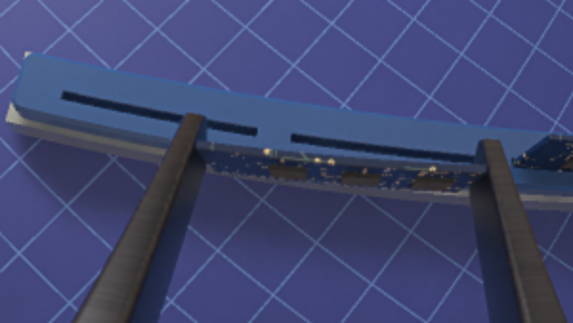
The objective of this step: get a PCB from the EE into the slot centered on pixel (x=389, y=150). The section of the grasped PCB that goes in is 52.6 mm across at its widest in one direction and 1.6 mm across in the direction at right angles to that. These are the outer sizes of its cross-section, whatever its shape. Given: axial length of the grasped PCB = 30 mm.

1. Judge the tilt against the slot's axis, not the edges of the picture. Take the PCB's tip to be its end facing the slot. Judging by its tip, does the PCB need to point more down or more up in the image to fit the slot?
down
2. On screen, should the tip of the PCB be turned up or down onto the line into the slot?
down
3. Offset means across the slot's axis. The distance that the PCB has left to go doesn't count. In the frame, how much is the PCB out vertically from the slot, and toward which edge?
17.4 mm, toward the bottom edge
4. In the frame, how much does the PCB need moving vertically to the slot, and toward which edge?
17.4 mm, toward the top edge
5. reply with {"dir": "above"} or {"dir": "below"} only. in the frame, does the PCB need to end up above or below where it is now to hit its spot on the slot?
{"dir": "above"}
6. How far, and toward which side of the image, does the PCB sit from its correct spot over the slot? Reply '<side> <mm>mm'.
left 20.4mm
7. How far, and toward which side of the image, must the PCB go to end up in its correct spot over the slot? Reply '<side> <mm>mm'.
right 20.4mm
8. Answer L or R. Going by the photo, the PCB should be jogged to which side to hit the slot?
R
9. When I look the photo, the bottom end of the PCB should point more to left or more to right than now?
left
